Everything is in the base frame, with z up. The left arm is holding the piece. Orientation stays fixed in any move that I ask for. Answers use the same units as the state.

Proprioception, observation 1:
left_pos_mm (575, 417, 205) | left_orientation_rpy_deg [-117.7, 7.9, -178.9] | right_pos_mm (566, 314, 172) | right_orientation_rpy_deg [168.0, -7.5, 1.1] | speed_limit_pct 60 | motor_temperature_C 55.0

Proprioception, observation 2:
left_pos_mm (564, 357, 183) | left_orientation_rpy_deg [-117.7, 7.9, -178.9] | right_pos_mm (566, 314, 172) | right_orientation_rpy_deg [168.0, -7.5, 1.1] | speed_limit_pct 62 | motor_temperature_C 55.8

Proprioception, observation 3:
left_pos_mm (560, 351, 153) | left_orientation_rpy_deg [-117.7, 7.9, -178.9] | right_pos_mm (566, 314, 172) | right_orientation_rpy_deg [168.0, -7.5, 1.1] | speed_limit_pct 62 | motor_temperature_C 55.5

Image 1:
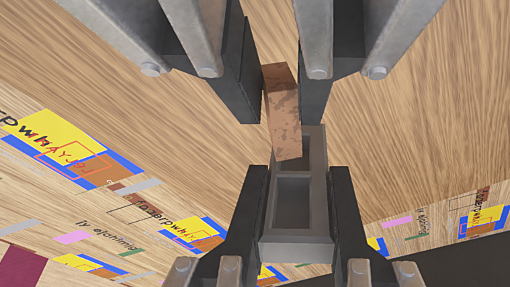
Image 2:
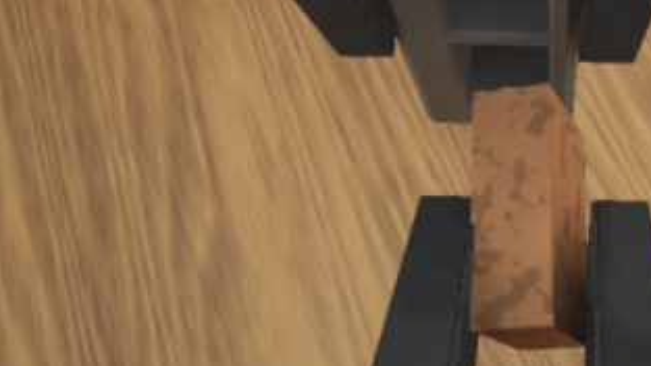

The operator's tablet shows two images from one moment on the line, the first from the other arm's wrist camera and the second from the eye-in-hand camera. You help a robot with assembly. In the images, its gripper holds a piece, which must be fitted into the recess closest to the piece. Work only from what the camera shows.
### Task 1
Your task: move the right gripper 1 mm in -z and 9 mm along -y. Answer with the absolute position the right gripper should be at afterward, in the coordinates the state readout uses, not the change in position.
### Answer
(566, 305, 171)
